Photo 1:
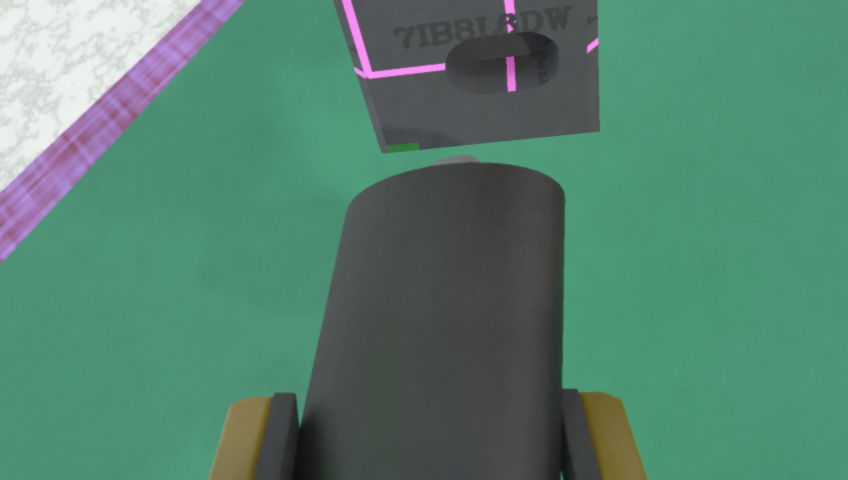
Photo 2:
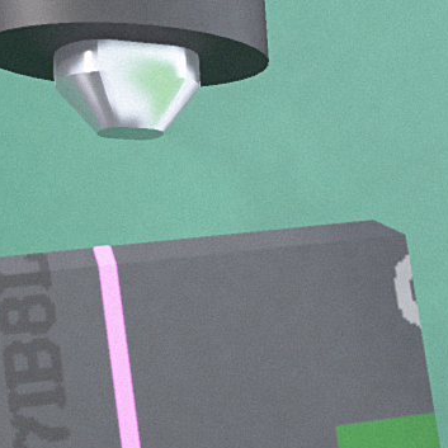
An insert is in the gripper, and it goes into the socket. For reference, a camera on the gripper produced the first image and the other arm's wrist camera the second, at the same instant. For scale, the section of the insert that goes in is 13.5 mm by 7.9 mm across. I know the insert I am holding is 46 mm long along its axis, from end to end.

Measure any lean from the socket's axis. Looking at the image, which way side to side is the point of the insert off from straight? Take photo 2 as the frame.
Left
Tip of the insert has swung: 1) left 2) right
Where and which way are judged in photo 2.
1
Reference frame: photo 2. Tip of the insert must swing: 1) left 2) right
2
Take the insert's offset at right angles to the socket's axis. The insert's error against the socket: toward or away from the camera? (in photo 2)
Away
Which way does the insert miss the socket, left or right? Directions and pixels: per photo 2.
right
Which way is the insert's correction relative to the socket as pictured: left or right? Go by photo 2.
Left
